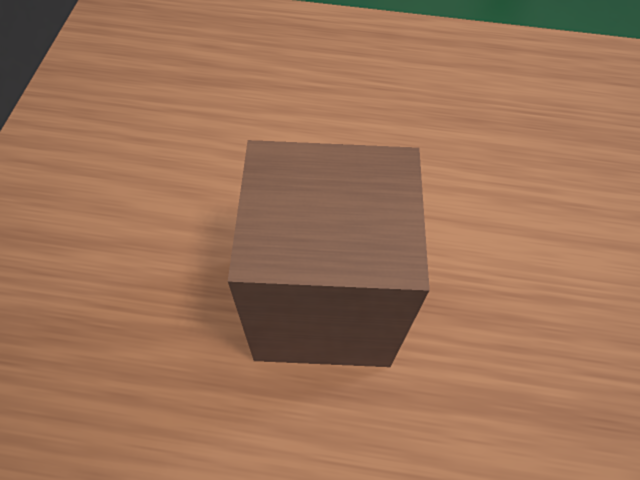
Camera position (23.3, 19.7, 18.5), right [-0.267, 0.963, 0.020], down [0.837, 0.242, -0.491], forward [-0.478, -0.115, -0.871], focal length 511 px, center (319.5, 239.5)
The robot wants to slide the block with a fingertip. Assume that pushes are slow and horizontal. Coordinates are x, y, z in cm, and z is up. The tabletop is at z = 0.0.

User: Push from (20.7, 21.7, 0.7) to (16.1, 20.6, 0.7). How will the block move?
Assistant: It slides, and turns counterclockwise by about 55° (seen from above).

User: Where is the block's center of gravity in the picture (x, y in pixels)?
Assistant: (327, 266)
